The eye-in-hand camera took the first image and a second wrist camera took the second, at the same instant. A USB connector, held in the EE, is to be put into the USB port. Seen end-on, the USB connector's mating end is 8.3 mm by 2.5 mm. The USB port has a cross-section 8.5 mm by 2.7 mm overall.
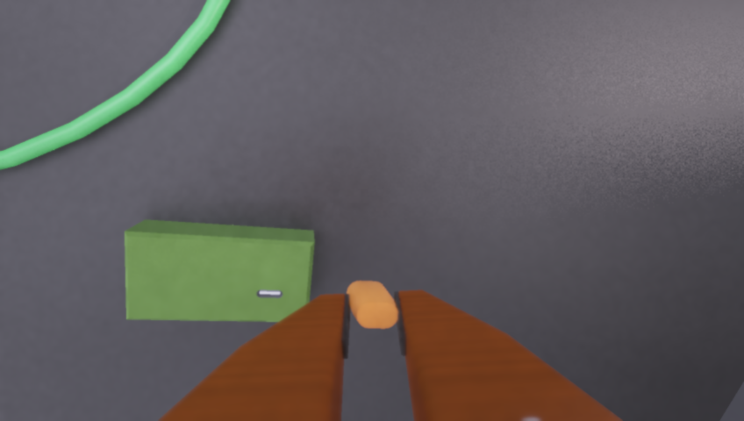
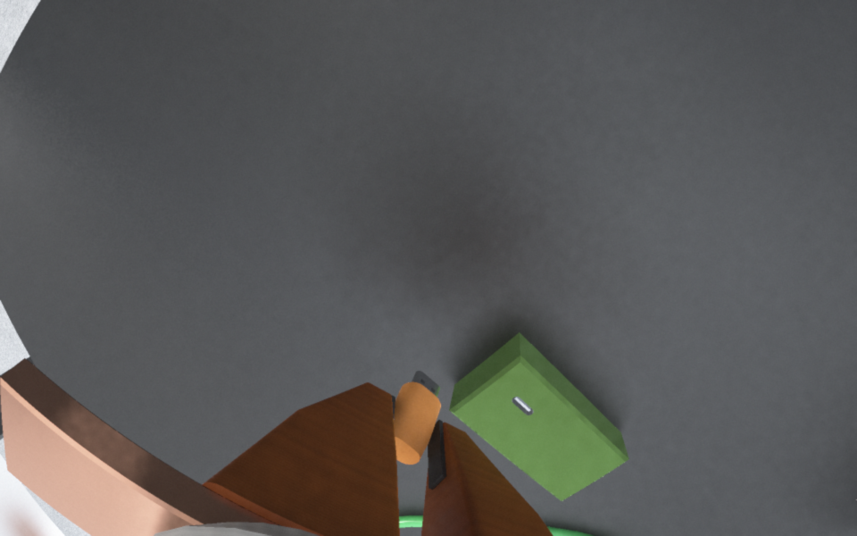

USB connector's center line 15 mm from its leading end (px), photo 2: (412, 418)
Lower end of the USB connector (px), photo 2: (428, 380)
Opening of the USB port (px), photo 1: (269, 294)
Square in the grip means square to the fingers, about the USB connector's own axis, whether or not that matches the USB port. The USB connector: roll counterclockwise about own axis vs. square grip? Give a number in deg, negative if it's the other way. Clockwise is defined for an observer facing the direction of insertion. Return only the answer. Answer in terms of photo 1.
-7
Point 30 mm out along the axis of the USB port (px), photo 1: (258, 345)
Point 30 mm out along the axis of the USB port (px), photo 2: (524, 475)
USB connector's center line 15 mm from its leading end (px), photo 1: (370, 301)
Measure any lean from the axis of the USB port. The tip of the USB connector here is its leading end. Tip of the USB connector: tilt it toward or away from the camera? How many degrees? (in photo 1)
Toward, 8°
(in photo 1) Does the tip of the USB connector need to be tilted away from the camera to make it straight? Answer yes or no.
no
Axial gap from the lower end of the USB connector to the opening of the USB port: 10.4 mm
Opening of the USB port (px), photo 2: (522, 406)
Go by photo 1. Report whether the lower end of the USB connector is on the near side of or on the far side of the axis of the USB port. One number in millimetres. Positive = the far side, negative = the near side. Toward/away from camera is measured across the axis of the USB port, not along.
-4.5
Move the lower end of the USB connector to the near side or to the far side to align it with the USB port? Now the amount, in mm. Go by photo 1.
Far side, 4.5 mm
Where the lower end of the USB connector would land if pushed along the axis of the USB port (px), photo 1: (358, 273)
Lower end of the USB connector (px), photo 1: (362, 286)
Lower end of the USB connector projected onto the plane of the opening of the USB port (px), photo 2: (433, 361)
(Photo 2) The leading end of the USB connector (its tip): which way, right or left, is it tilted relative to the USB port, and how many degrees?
Right, 4°
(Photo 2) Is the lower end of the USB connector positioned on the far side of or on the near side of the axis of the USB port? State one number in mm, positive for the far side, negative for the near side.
-12.5
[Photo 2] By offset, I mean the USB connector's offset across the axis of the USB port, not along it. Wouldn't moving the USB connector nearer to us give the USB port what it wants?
No
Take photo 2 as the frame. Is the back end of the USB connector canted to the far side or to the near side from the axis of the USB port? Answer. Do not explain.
Far side
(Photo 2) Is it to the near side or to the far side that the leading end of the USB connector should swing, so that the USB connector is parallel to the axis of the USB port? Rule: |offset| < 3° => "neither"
Far side
